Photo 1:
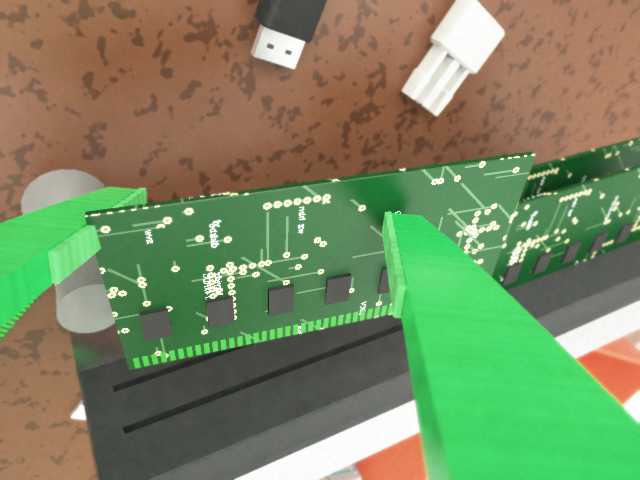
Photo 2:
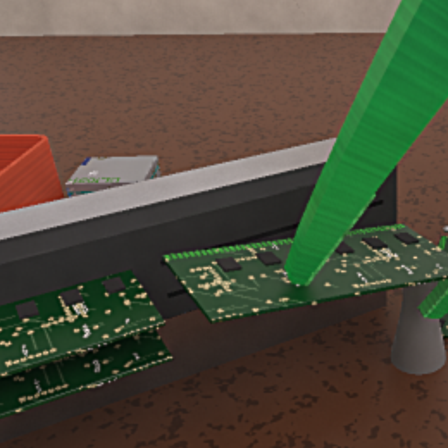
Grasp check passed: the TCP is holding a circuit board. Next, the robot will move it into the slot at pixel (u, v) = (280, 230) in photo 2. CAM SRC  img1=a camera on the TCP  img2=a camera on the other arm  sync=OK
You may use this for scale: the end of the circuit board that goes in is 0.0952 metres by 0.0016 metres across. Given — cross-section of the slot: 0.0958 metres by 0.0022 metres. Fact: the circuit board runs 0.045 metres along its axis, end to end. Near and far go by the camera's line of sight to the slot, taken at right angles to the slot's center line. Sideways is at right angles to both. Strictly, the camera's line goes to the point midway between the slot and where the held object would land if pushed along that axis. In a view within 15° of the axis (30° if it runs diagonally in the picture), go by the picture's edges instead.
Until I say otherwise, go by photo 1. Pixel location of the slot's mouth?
(292, 367)
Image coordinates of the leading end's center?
(322, 326)
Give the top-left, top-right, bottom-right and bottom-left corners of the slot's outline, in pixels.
(130, 424), (419, 317), (423, 321), (131, 431)
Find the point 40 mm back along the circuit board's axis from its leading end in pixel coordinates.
(334, 198)
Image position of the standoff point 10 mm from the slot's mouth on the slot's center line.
(292, 345)
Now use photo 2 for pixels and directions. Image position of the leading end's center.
(294, 239)
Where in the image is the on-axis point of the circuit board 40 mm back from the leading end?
(348, 287)
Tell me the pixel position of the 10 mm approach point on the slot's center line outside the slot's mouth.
(291, 240)
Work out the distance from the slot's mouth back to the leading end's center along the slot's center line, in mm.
23.5 mm
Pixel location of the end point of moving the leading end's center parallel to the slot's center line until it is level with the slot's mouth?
(267, 215)
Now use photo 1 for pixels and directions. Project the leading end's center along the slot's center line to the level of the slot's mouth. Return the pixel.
(318, 382)
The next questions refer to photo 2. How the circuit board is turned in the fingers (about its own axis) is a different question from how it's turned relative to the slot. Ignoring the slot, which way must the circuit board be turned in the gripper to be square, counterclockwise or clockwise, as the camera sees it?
It must be turned clockwise in the gripper.
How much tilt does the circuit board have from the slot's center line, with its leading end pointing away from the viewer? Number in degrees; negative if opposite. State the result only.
0
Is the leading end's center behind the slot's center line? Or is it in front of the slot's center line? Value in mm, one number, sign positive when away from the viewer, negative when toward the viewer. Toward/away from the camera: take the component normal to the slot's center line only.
-9.0
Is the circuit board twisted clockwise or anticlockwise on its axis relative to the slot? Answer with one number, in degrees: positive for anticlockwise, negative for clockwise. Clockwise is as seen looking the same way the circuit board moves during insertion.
-9
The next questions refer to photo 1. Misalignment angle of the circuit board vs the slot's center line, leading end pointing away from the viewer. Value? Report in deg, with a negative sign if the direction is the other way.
0
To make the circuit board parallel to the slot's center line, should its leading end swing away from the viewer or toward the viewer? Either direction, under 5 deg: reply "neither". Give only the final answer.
neither
